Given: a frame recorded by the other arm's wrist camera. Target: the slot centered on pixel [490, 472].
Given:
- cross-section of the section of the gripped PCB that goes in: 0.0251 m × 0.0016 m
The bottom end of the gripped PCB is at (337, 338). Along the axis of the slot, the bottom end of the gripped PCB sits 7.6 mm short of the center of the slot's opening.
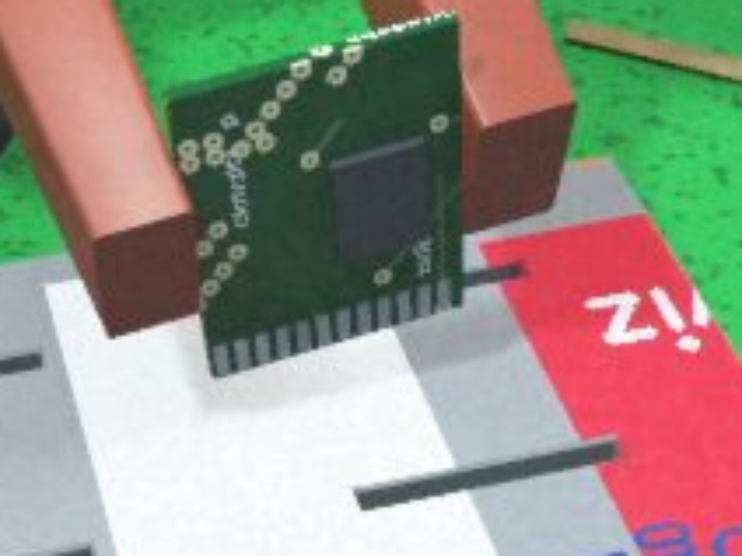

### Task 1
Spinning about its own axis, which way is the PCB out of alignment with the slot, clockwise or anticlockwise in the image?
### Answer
It's out anticlockwise.
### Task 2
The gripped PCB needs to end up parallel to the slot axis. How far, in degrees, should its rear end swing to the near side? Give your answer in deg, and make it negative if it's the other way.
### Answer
-1
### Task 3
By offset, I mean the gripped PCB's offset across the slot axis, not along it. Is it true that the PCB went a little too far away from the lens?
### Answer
Yes
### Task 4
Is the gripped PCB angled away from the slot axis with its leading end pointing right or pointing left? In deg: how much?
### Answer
4° right
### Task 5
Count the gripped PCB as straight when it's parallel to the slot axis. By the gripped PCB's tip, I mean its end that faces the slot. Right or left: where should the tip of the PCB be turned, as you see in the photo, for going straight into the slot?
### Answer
left
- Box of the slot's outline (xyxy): [354, 437, 625, 509]
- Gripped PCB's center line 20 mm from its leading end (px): (321, 161)
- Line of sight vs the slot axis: 45°
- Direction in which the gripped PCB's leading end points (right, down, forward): [0.09, 0.60, 0.79]
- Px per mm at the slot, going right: 10.7
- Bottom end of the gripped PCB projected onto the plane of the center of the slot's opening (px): (337, 398)
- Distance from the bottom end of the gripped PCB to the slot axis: 17.7 mm
